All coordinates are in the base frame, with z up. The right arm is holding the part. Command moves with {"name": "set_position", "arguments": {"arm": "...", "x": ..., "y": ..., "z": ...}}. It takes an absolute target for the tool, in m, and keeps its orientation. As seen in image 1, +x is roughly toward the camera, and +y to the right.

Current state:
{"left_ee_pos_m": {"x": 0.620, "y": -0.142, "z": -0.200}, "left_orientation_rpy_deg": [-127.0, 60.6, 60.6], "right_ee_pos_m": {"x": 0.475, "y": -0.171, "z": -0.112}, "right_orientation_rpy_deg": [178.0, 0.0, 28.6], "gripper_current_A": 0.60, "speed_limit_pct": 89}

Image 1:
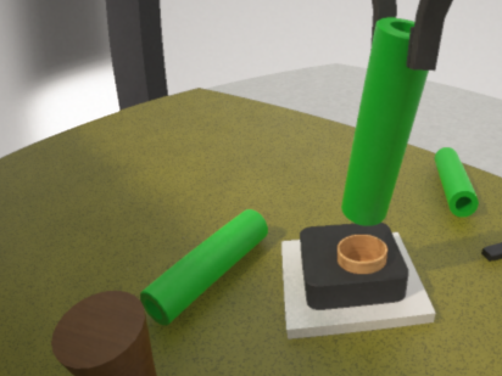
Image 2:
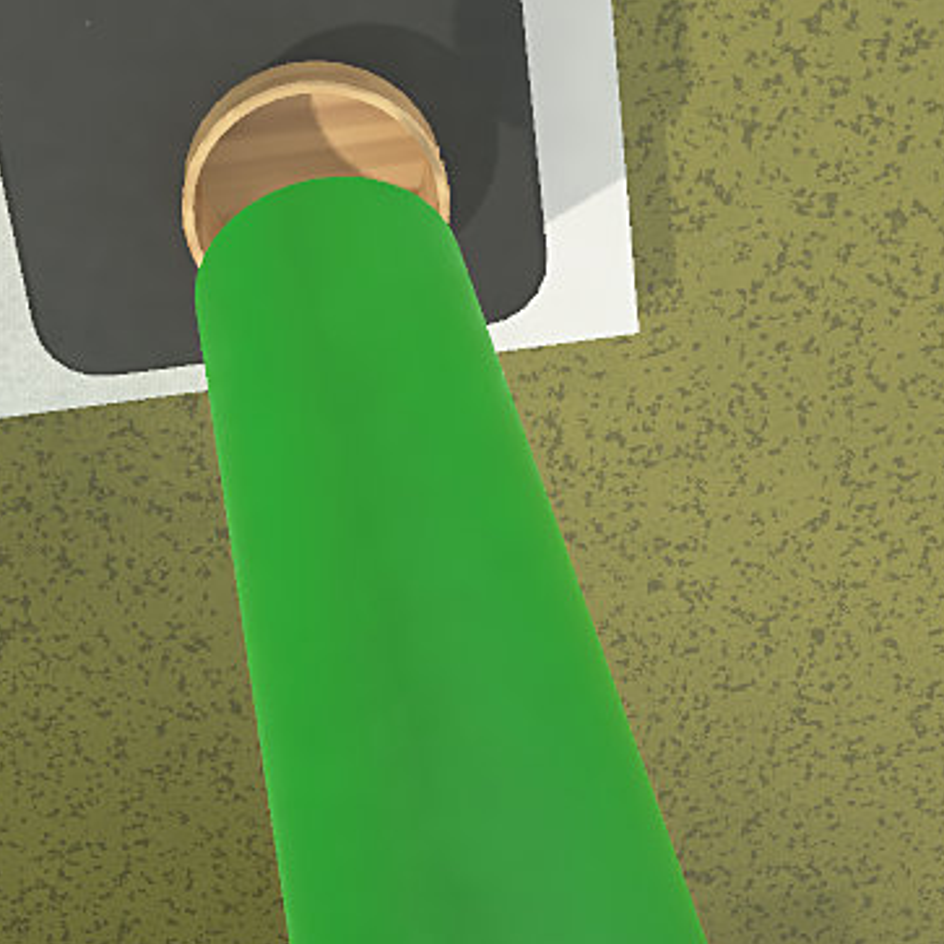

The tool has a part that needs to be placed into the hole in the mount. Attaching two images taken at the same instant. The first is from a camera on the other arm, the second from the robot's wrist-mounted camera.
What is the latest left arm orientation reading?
[-127.0, 60.6, 60.6]
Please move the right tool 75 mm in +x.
{"name": "set_position", "arguments": {"arm": "right", "x": 0.550, "y": -0.171, "z": -0.112}}
